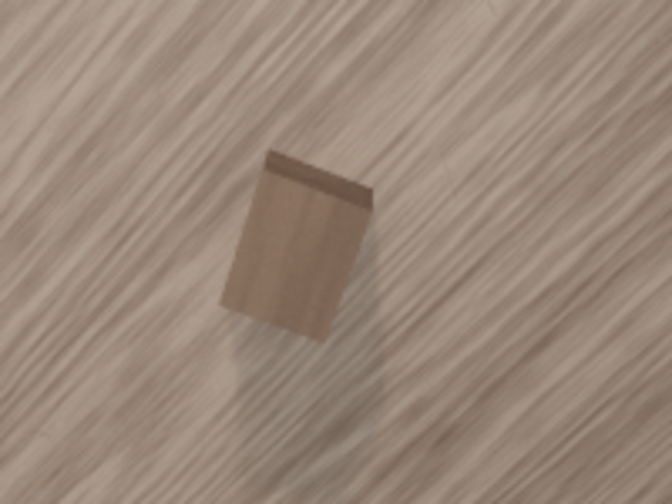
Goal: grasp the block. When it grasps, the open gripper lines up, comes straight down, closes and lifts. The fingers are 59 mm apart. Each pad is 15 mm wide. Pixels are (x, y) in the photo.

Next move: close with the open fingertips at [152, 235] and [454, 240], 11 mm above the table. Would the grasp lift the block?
Yes
